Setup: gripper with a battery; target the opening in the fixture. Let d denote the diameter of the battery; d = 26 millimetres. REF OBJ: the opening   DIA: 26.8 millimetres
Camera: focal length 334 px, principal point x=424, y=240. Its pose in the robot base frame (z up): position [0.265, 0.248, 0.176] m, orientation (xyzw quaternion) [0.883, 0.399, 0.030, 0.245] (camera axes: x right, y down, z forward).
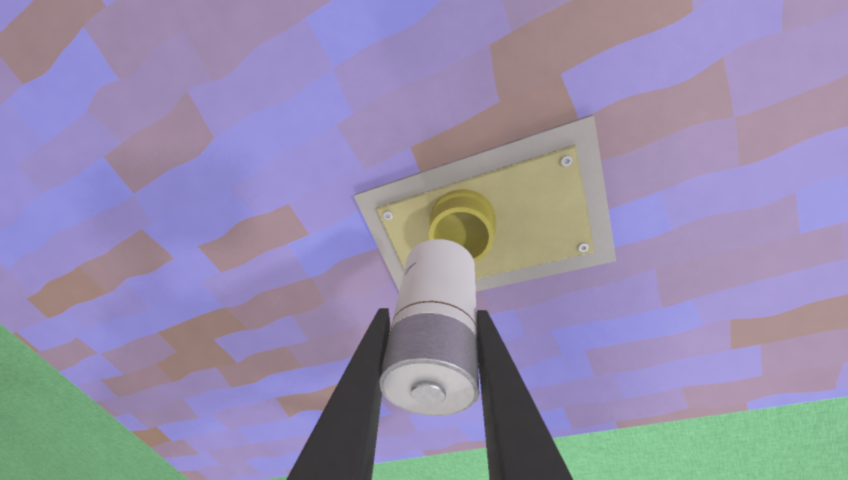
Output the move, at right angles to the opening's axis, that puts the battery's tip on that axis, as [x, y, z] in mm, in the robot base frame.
[9.0, 0.5, 0.0]
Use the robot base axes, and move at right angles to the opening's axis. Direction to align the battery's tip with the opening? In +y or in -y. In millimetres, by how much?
+y, 0.5 mm
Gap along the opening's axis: 38.2 mm
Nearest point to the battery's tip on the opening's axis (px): x=456, y=281
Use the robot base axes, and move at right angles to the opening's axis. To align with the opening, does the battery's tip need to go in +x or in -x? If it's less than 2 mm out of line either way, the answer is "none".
+x
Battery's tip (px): x=440, y=266
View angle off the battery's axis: 40 degrees
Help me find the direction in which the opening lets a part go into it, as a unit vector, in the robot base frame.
[0.00, 0.00, -1.00]
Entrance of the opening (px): x=460, y=237
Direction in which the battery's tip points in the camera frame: [0.10, -0.58, 0.81]
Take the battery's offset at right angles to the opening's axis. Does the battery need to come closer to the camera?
No.
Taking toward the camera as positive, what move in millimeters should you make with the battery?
-5.7 mm
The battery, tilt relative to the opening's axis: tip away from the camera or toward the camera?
Toward
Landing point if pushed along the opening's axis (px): x=447, y=224
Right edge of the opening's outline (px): x=488, y=241
